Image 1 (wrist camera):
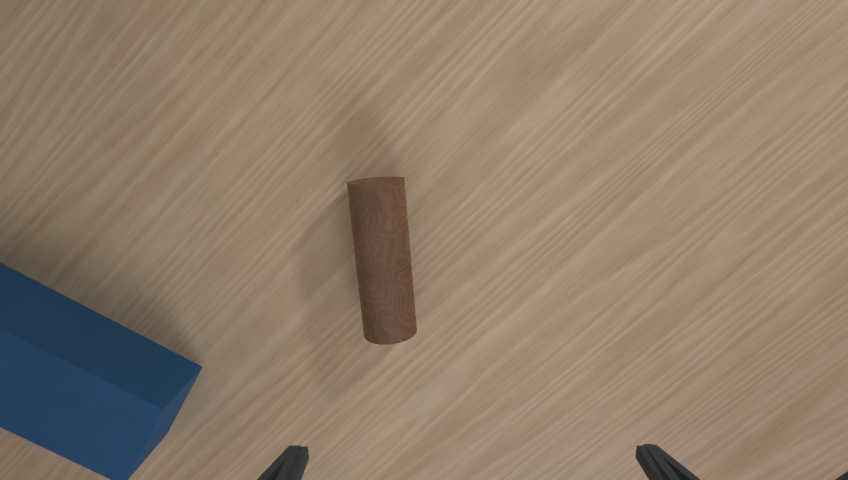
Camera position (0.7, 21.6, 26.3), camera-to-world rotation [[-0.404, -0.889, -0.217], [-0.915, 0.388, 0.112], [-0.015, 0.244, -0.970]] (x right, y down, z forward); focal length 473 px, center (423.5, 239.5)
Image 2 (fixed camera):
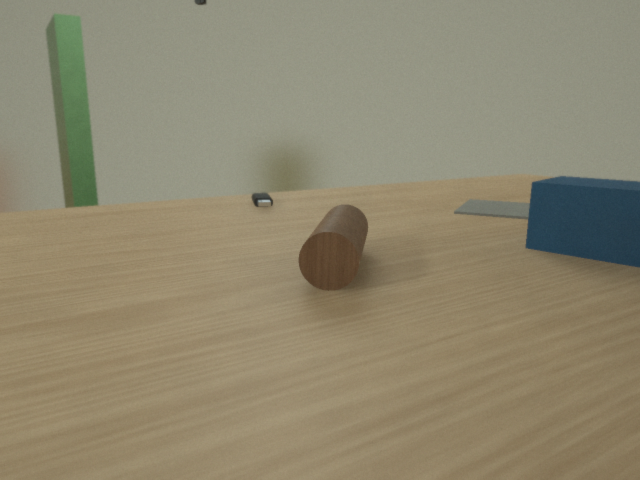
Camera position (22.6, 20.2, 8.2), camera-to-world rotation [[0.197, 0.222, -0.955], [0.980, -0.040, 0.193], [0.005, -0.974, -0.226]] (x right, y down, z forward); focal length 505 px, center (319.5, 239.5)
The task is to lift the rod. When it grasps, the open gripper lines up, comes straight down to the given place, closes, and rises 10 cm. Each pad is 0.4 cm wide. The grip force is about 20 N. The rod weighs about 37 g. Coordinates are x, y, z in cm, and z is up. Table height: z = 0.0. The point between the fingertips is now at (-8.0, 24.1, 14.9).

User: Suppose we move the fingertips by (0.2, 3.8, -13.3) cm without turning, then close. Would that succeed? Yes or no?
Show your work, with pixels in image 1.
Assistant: Open fingertips: (307, 310) and (469, 308)
Their height above the table: 1.6 cm
Way in: clear.
The fingers overlap it by 1.5 cm from their tips.
Width at the pads: 2.9 cm
Once gripped, the pads press on it about 5° from head-on.
Weight: about 37 g
Center of mass: (383, 259), 2.9 cm horizontally from the middle of where it's gripped
The pads can hold that.
Answer: Yes

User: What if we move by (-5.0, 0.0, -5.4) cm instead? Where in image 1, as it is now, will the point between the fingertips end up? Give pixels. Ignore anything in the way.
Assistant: (506, 458)

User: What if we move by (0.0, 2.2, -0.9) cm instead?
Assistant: (401, 455)

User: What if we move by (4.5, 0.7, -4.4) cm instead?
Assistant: (392, 270)
